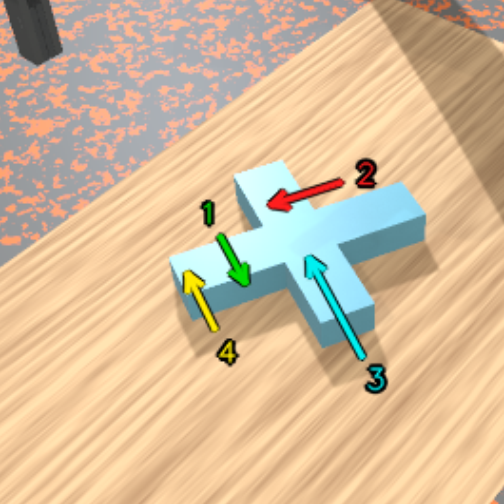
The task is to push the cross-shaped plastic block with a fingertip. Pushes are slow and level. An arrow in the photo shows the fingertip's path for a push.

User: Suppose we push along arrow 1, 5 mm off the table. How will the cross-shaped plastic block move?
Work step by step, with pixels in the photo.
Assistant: The push goes from (220, 236) to (245, 282).
In the photo, it goes mostly down.
The center of mass is at (300, 248). Projected to the push's height, it's at (301, 255).
The push's line passes left of the center of mass.
Pushing down, left of the center of mass, turns it counterclockwise.
Answer: It slides, and turns counterclockwise by about 20° (seen from above).
